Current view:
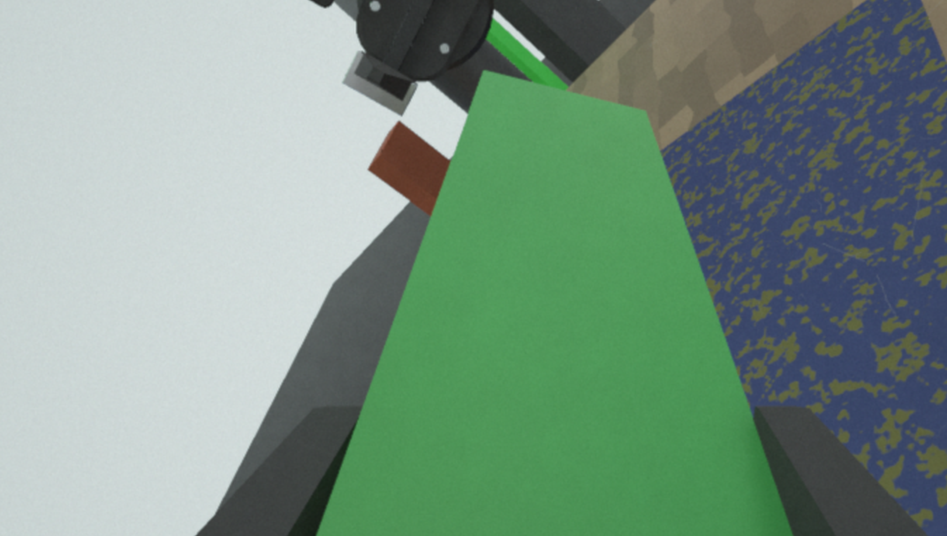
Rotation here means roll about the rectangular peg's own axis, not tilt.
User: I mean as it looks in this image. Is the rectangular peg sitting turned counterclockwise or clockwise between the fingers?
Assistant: Clockwise
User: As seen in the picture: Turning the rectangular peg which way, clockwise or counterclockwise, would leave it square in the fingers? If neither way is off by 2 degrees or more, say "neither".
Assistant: Counterclockwise
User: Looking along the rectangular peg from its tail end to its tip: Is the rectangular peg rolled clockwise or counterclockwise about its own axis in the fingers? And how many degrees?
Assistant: Clockwise, 14 degrees
